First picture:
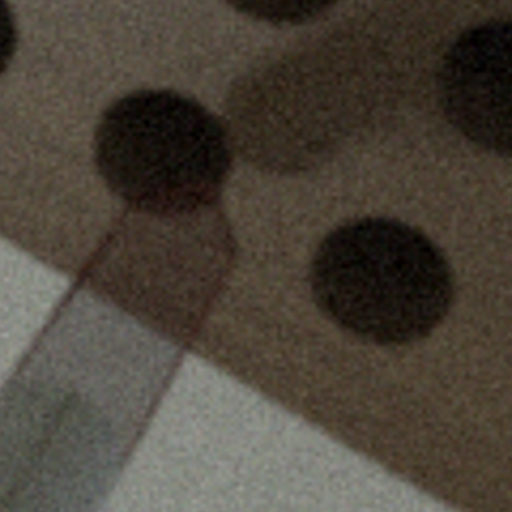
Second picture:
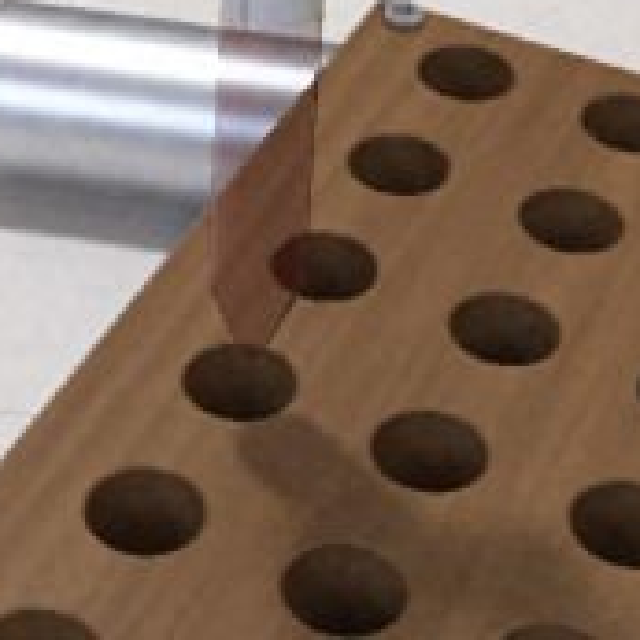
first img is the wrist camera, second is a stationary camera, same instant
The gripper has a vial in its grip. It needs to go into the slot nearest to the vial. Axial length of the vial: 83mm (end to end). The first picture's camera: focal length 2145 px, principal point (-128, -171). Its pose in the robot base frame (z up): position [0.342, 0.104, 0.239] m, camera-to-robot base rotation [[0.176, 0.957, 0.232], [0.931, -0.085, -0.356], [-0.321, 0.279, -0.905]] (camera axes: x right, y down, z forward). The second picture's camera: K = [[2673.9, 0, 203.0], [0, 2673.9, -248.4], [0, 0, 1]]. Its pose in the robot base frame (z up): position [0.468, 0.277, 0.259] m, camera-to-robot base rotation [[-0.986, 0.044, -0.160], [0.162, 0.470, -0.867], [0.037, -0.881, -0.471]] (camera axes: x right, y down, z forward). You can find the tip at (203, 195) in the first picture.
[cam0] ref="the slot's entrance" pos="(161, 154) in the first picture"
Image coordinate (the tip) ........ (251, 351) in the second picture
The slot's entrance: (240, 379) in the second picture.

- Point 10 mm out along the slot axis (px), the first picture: (138, 202)
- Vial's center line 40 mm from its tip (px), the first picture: (58, 435)
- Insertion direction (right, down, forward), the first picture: [0.32, -0.28, 0.91]
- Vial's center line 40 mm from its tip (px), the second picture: (271, 20)
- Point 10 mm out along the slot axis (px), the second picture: (244, 307)
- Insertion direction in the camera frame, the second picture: [-0.04, 0.88, 0.47]
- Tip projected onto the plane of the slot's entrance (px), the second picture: (247, 413)
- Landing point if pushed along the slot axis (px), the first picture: (221, 153)
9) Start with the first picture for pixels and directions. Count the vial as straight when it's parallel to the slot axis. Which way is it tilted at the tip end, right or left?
right
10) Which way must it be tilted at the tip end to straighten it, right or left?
left
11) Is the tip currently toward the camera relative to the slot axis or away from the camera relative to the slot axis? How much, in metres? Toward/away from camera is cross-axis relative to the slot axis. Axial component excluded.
Toward, 0.0026 m
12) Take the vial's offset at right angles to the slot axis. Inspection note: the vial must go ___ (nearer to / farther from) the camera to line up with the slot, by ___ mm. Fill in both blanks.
Farther from, 2.6 mm
